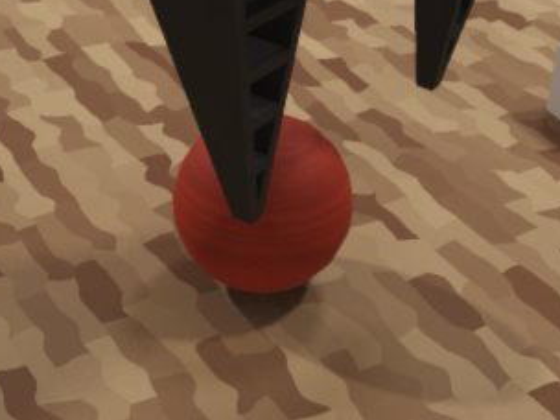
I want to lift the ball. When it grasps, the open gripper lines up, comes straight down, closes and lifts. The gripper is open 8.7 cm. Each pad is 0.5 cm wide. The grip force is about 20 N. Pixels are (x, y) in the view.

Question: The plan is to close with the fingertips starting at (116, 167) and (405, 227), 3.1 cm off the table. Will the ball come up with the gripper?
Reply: Yes.
